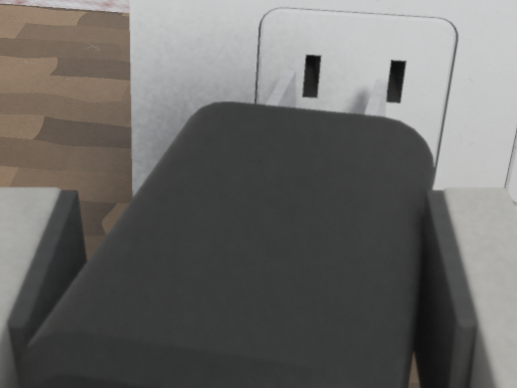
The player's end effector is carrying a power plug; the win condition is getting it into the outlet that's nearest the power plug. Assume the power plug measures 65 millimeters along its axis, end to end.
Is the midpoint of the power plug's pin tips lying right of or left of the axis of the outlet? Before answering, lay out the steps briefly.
Tip at (334, 127), outlet at (350, 109)
Gap along the axis ≈ 10.7 mm
Pushed straight in, it lands at (331, 93)
Its miss has a component of 16.8 px left
Scale that way ≈ 6.58 px/mm
Offset = 16.8 / 6.58 = 2.6 mm
Answer: left

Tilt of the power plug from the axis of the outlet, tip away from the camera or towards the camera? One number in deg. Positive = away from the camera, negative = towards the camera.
3

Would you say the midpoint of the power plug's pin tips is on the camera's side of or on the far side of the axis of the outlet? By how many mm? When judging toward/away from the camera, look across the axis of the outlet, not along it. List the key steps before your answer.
Tip at (334, 127), outlet at (350, 109)
Gap along the axis ≈ 10.7 mm
Pushed straight in, it lands at (331, 93)
Its miss has a component of 18.0 px towards the camera
Scale that way ≈ 5.85 px/mm
Offset = 18.0 / 5.85 = 3.1 mm
Answer: 3.1 mm to the camera's side

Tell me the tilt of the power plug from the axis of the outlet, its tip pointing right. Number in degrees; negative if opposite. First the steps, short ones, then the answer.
Tip at (334, 127)
50 mm back along its center line: (241, 365)
If it were straight, that would be at (356, 384)
The difference has a component of 112.2 px left
At about 10.65 px/mm, that's 112.2 / 10.65 = 10.5 mm
Its tail end leans asin(10.5 / 50) = 12° that way, so its tip points right
Answer: 12

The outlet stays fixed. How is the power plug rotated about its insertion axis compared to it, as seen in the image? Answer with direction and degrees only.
counterclockwise 4 degrees

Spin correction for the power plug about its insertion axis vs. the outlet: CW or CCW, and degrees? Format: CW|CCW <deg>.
CW 4
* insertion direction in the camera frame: [0.00, -0.47, 0.88]
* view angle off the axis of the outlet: 28°
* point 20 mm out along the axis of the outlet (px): (358, 178)
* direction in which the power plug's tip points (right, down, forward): [0.21, -0.44, 0.87]
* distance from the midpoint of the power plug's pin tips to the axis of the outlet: 4.0 mm
